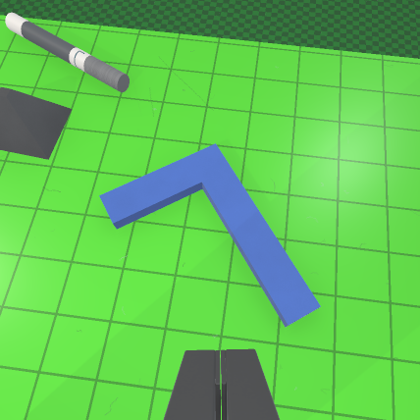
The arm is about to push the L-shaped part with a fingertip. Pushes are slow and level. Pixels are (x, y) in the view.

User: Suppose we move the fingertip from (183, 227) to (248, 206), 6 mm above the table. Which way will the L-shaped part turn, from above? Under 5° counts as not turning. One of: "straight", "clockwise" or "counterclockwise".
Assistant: straight
